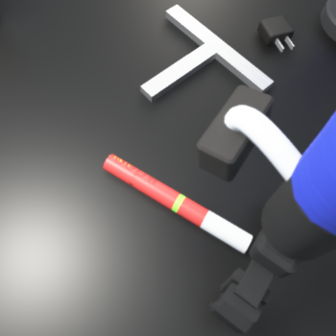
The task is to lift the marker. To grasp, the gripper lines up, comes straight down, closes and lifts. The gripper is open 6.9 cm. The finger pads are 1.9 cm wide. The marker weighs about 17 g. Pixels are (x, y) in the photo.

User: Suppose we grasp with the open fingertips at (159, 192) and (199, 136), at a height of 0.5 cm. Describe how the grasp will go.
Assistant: A finger hits the marker on the way in.
